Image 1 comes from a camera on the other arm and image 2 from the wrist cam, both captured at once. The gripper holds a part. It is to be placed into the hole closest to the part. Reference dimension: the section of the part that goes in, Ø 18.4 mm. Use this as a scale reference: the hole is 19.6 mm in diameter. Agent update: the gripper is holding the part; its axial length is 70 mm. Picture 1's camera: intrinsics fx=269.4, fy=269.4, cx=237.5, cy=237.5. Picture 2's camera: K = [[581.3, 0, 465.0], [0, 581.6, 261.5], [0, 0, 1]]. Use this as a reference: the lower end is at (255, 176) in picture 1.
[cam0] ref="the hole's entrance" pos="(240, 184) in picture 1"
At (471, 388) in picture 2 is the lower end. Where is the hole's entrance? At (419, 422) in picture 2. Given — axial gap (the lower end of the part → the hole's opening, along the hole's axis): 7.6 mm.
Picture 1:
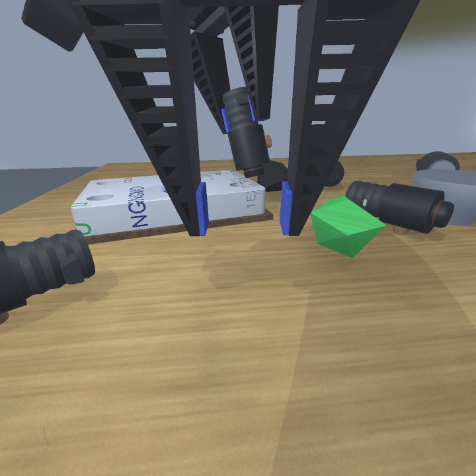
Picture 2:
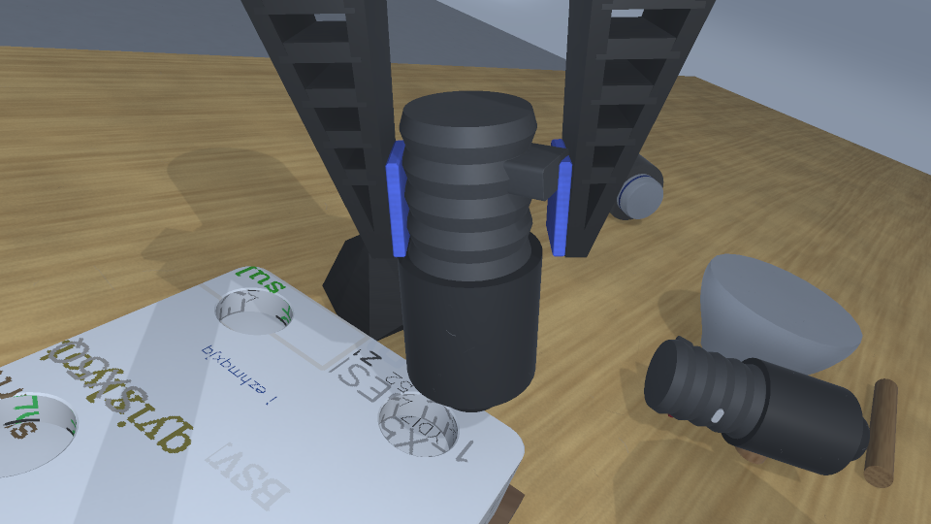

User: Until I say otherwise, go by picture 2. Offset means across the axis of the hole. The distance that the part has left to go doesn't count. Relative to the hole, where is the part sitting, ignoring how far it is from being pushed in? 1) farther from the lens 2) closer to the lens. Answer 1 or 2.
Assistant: 1
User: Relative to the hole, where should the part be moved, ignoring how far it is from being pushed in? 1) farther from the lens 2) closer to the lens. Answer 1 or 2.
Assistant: 2
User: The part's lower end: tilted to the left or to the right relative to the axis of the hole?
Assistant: right
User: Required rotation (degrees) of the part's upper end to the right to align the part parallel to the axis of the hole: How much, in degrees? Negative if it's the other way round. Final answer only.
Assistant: 17
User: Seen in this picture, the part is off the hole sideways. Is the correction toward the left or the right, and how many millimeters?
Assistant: Toward the left, 9.0 mm
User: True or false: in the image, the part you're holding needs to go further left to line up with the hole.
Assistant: True
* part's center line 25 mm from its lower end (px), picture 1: (248, 147)
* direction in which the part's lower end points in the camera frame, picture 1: [0.23, 0.95, 0.21]
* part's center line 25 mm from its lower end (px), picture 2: (470, 305)
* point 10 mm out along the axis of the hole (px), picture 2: (429, 392)
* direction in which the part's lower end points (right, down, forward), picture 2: [0.02, 0.86, 0.51]
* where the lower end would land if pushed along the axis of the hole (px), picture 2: (463, 409)
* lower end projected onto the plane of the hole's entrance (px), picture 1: (255, 184)
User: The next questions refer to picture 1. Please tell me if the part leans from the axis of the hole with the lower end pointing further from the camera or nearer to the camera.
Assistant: nearer
